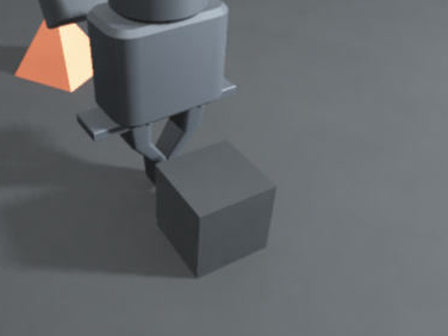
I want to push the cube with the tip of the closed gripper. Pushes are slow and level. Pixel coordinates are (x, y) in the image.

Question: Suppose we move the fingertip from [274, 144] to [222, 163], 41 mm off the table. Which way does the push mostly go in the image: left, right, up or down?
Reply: left

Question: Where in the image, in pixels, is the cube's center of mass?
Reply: [212, 206]

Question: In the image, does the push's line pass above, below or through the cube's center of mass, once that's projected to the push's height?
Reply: Above it

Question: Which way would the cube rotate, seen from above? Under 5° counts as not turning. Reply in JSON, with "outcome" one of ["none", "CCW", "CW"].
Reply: {"outcome": "CCW"}
